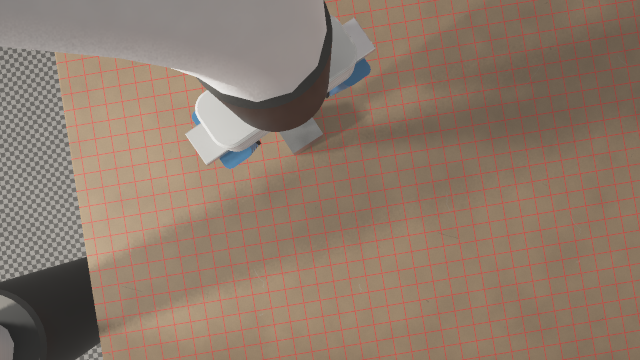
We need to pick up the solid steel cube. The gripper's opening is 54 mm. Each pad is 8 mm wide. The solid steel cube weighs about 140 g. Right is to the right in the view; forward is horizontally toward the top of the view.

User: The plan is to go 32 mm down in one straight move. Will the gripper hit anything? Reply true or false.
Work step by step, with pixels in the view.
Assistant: Path of the gripper's tip: [290, 116] to [293, 122]
Height above the table: 50 mm to 18 mm
Nothing is in the way.
Answer: false
